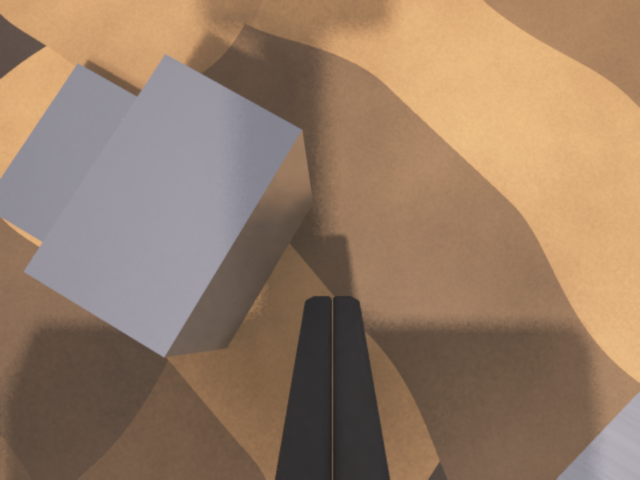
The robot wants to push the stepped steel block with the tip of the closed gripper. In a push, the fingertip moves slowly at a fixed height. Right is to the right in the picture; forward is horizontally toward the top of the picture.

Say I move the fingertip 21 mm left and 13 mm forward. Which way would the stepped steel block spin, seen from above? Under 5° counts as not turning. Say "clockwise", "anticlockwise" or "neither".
neither
